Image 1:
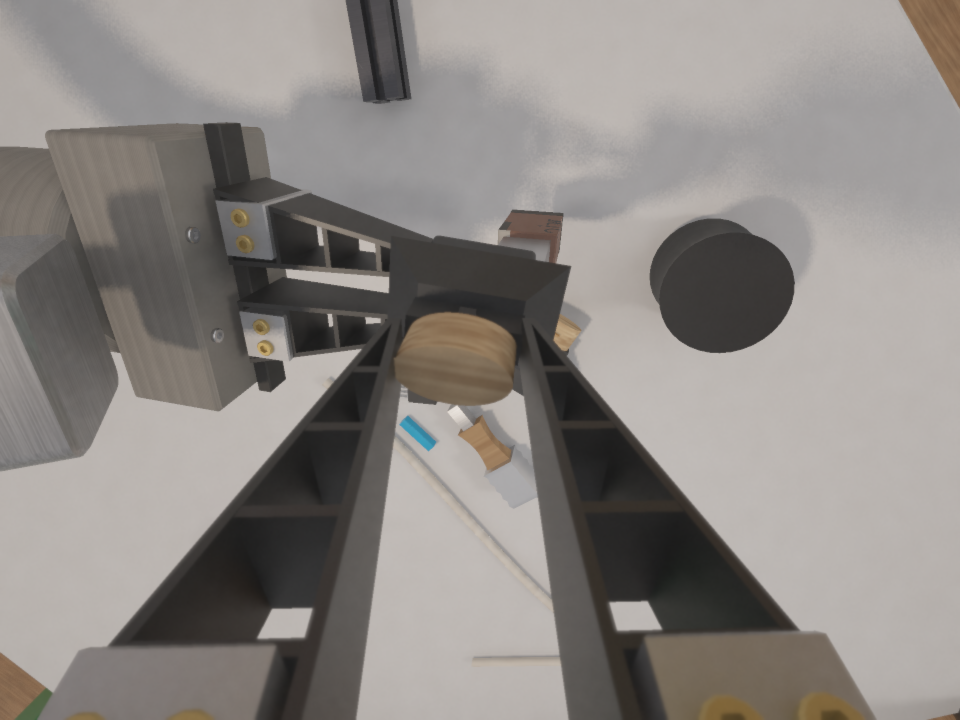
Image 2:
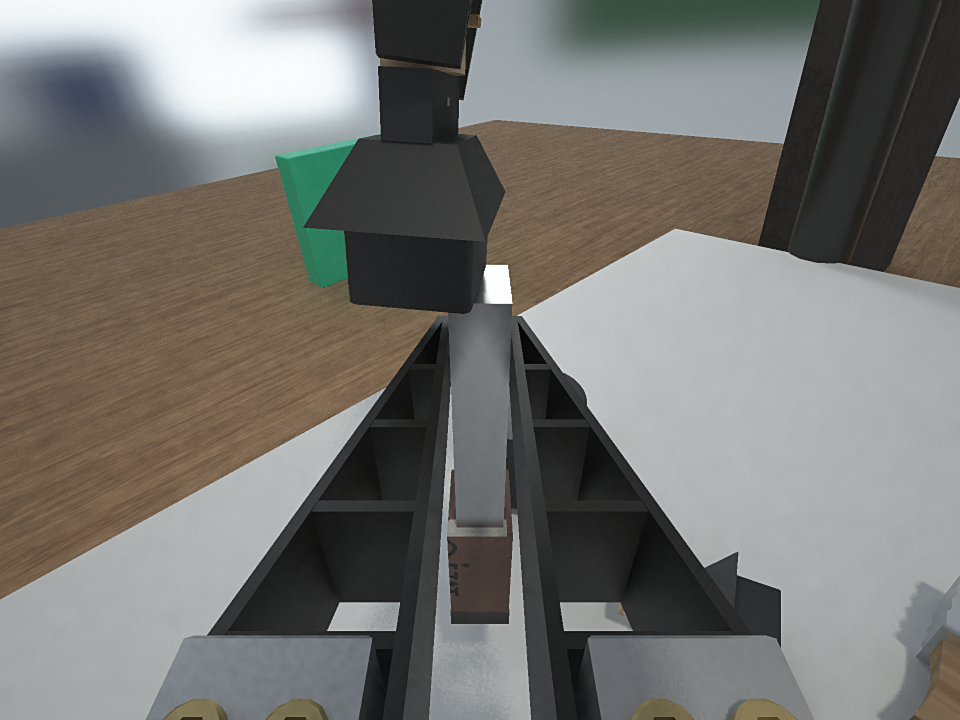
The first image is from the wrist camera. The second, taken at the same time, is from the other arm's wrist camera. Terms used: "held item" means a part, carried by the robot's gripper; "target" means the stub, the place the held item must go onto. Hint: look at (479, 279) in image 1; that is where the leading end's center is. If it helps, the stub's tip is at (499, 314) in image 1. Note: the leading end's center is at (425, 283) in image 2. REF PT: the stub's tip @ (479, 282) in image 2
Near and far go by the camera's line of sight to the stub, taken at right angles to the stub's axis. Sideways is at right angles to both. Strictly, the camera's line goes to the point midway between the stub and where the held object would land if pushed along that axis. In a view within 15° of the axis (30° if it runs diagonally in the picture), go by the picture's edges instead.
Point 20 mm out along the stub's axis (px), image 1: (486, 342)
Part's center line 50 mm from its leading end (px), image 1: (453, 372)
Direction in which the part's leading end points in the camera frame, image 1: [0.11, -0.51, 0.86]
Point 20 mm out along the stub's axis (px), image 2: (479, 185)
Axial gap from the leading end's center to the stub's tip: 2.5 mm
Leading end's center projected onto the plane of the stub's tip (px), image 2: (425, 294)
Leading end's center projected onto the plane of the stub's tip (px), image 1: (481, 277)
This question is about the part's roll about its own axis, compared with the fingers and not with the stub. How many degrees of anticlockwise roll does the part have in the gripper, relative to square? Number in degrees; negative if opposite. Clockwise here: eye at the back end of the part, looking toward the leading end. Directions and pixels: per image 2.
-6.8
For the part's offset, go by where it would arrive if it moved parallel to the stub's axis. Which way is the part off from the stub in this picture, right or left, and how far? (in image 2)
Left, 11.3 mm
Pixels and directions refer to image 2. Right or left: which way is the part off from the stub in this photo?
It's off to the left.
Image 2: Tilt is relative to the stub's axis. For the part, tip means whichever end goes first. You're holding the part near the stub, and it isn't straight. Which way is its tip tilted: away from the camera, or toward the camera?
toward
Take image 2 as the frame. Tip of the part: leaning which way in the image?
Left
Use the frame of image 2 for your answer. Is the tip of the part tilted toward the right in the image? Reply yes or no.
no
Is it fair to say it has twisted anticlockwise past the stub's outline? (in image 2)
No
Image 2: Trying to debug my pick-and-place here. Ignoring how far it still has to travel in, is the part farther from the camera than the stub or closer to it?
Closer
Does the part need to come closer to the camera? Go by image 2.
No.
